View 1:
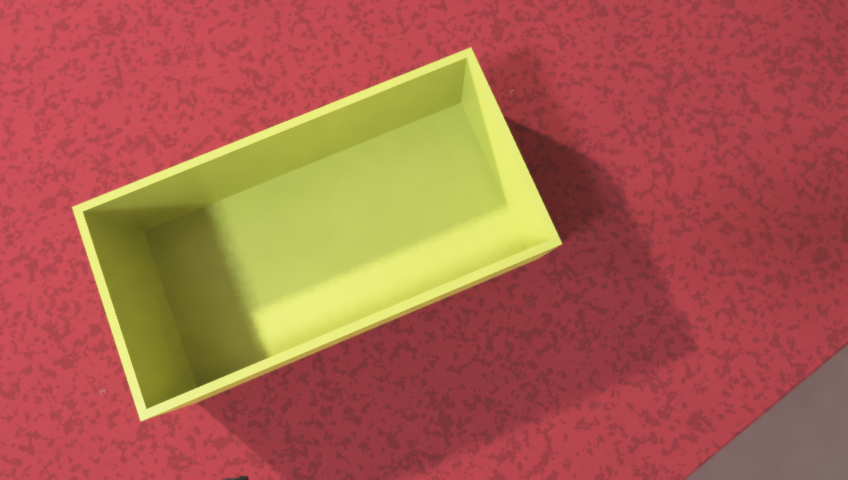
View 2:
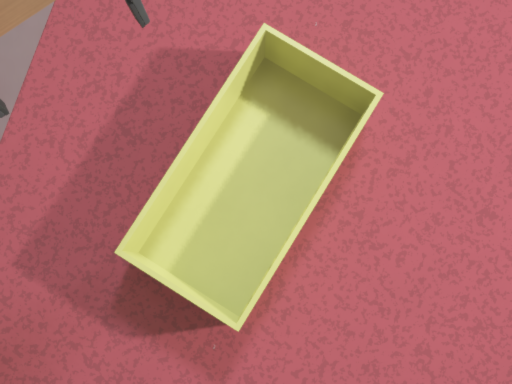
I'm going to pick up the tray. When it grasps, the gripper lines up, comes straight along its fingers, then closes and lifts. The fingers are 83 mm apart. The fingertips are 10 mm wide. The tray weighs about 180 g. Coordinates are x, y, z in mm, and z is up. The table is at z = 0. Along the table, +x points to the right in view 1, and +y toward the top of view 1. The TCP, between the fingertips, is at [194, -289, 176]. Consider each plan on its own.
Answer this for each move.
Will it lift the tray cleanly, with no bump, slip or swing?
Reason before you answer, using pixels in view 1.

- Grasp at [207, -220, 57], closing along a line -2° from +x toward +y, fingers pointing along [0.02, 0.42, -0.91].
Open fingertips: [370, 253] and [548, 260]
Their height above the table: 57 mm
Way in: clear.
The fingers overlap it by 2 mm from their tips.
They meet a corner or a slope.
That's too steep for friction to hold.
Answer: No.

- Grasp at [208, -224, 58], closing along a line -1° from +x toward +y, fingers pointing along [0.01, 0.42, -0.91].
Open fingertips: [371, 265] and [551, 267]
Their height above the table: 58 mm
Way in: clear.
The fingers overlap it by 2 mm from their tips.
They meet a corner or a slope.
That's too steep for friction to hold.
Answer: No.

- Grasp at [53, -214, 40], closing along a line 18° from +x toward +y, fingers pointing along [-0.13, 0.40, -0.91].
Open fingertips: [71, 276] and [231, 225]
Their height above the table: 40 mm
Way in: clear.
The fingers overlap it by 22 mm from their tips.
Width at the pads: 4 mm
Once gripped, the pads press on it head-on.
Weight: about 180 g
Center of mass: [329, 237]
The pads can hold that.
Answer: Yes.
